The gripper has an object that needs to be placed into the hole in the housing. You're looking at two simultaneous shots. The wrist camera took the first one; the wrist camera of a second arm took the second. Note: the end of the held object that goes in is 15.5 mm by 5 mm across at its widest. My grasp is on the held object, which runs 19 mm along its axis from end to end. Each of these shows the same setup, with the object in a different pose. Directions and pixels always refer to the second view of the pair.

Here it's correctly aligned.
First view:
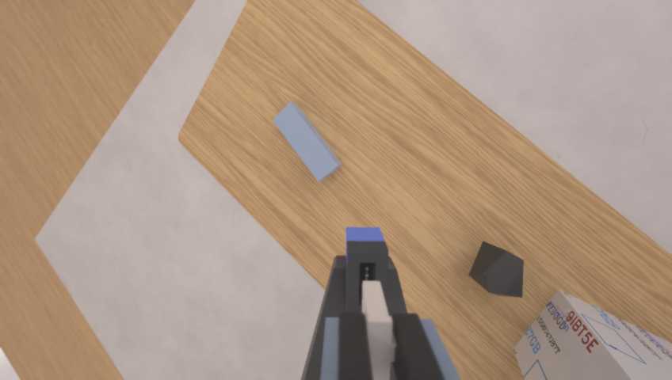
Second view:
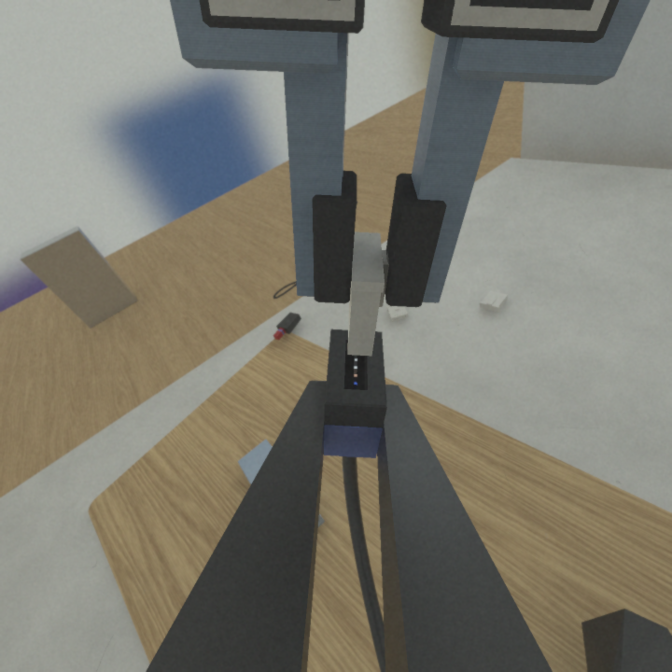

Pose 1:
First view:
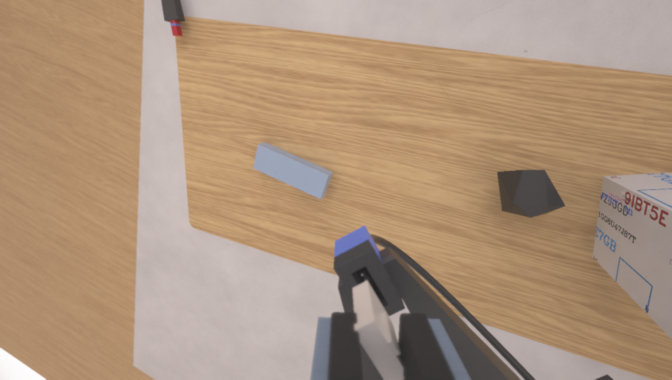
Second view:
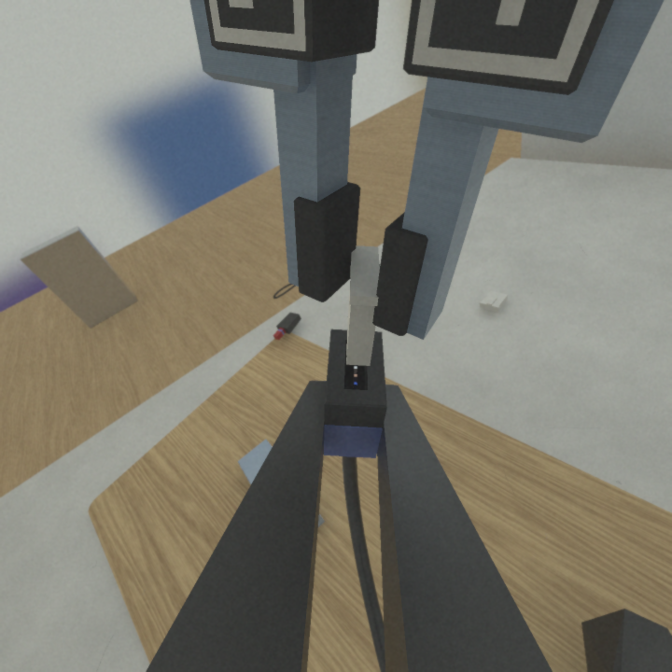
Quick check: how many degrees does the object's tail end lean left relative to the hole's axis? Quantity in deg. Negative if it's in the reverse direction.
0
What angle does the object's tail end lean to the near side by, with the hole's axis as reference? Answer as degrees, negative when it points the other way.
0

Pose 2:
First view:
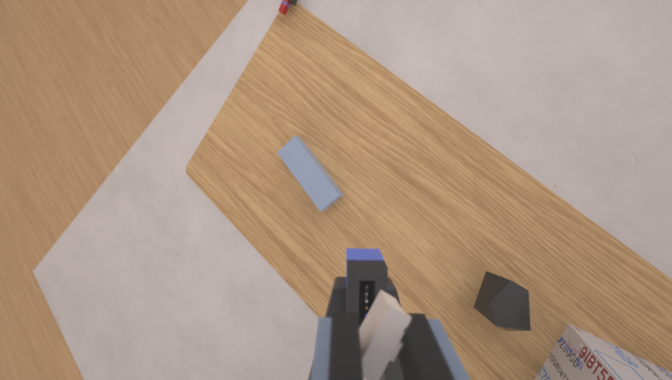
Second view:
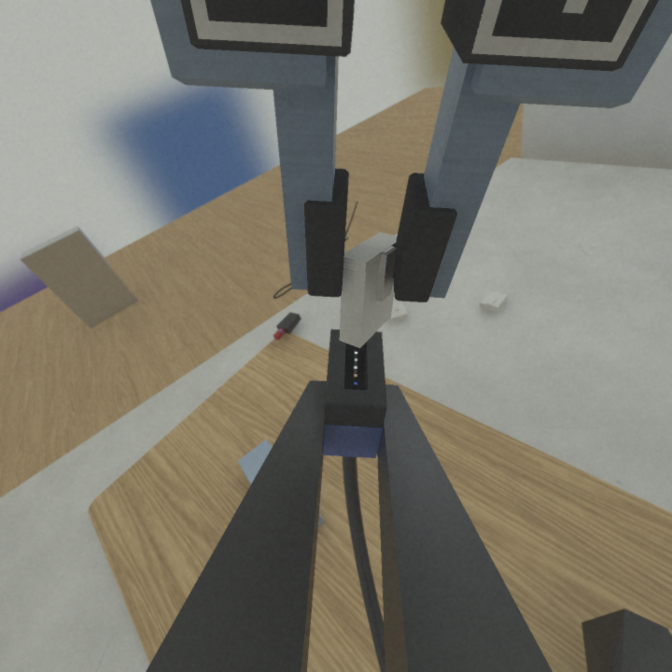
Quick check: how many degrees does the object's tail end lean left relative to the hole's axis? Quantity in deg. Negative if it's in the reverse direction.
2
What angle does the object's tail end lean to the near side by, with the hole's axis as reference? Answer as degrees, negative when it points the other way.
-11
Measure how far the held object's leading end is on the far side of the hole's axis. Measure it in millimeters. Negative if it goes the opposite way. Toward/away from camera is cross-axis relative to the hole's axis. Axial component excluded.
1.3

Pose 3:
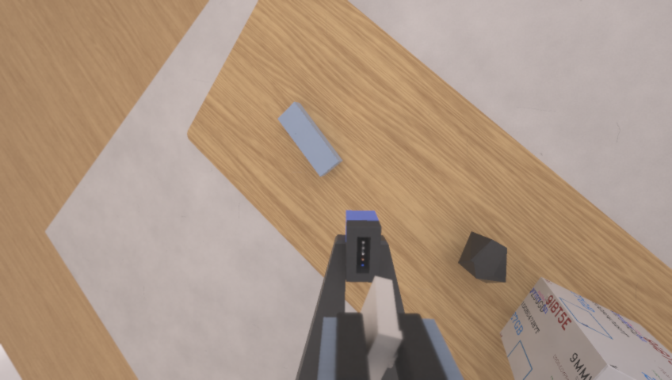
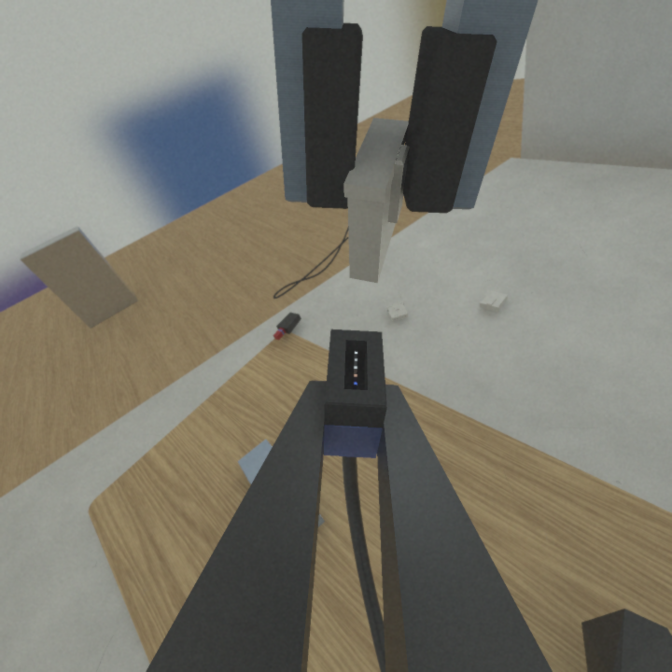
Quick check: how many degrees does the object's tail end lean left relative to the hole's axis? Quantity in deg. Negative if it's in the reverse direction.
3
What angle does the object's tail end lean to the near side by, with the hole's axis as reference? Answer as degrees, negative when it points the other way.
14
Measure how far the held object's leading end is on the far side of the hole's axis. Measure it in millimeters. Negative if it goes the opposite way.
1.2

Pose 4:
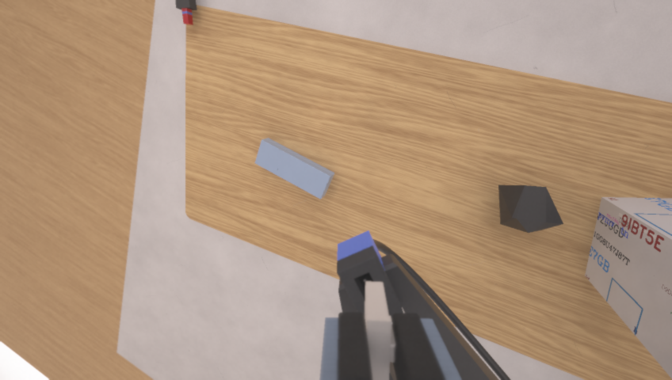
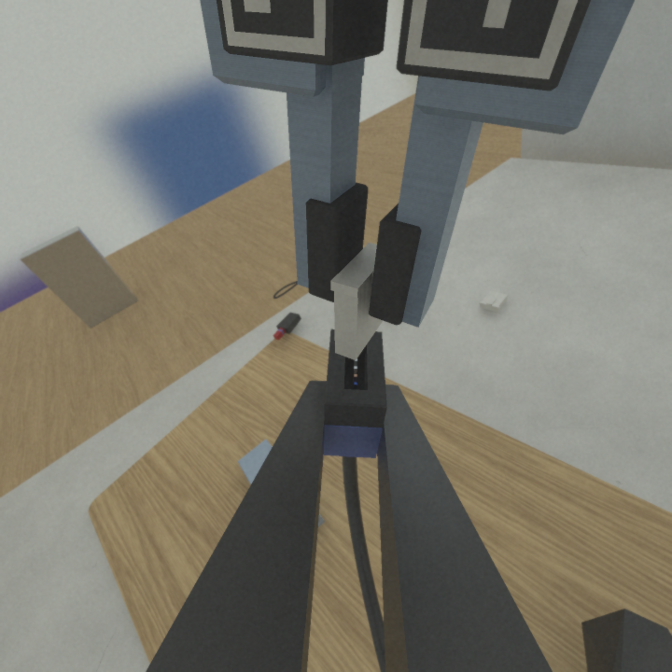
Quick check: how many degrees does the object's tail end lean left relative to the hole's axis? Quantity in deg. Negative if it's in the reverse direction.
2
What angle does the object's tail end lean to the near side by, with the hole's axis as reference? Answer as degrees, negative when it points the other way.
-2
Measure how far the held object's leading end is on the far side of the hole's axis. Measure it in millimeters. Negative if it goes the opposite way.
1.7

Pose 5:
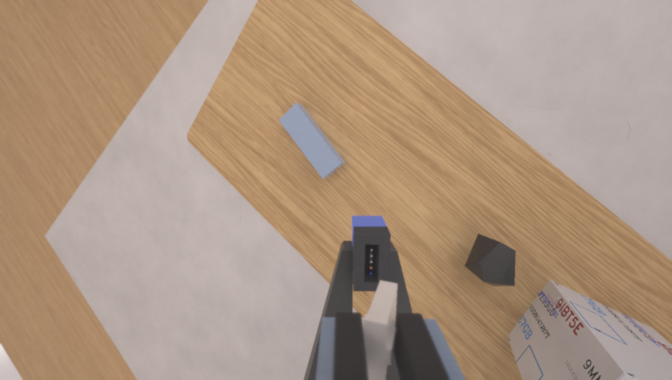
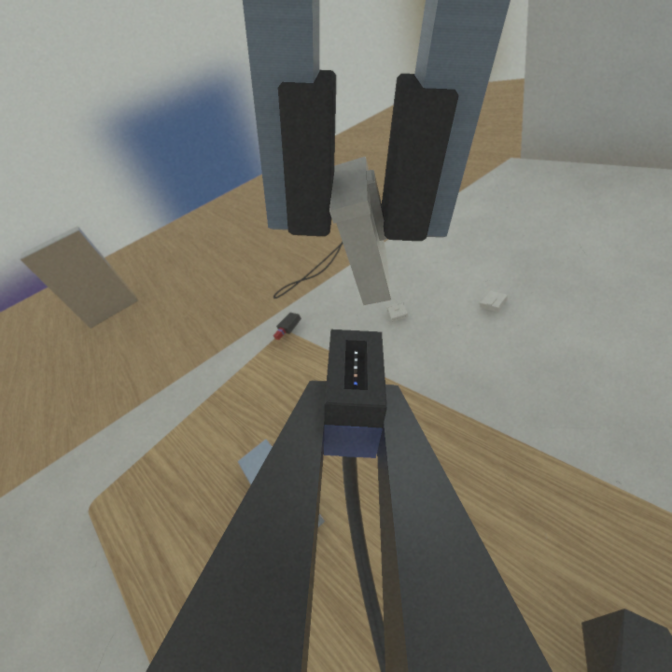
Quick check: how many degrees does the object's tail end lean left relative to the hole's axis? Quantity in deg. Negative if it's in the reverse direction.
19
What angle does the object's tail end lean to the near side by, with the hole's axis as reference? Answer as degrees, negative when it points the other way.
3
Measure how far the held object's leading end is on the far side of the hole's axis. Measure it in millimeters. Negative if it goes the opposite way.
-0.2
